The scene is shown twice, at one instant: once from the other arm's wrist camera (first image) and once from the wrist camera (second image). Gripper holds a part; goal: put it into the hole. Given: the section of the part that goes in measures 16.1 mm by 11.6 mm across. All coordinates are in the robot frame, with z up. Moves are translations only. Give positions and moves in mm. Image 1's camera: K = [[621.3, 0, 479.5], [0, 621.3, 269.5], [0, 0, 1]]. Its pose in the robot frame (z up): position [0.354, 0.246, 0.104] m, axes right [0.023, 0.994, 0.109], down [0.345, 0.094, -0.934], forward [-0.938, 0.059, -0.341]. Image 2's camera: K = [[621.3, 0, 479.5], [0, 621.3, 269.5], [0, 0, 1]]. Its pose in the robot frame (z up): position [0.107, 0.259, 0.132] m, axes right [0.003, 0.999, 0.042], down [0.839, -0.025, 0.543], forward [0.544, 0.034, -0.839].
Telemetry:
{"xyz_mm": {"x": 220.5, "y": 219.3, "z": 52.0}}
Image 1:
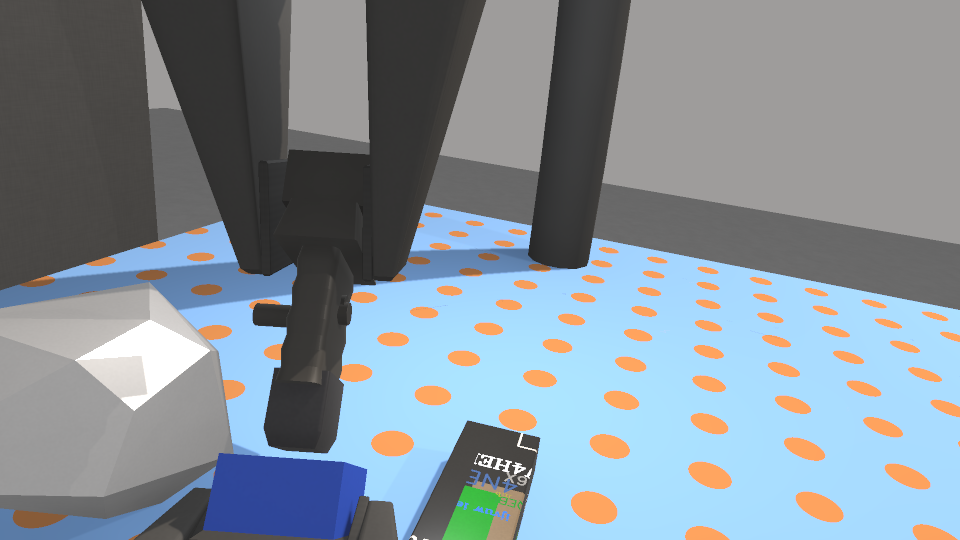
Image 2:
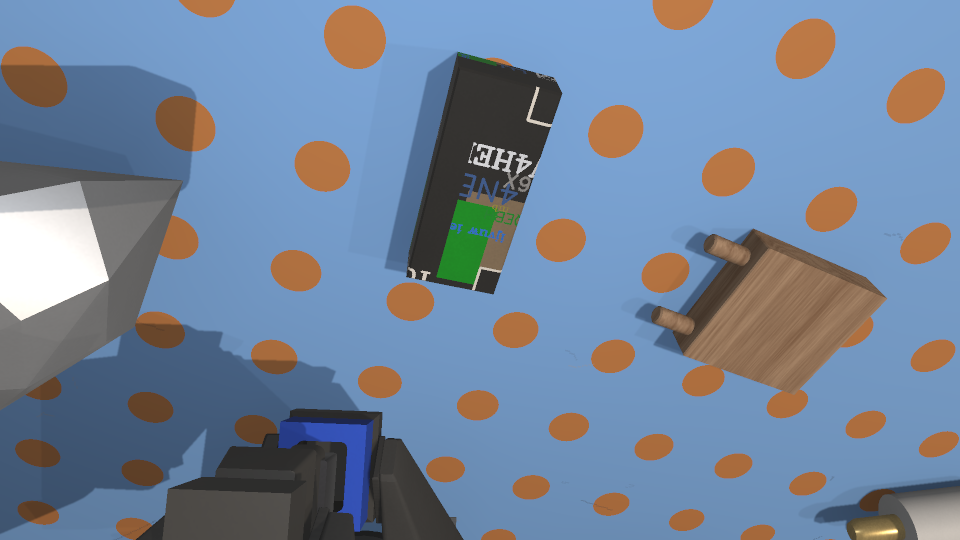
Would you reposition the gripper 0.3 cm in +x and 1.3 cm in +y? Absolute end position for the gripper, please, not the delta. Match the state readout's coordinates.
{"x": 223.5, "y": 232.3, "z": 52.0}
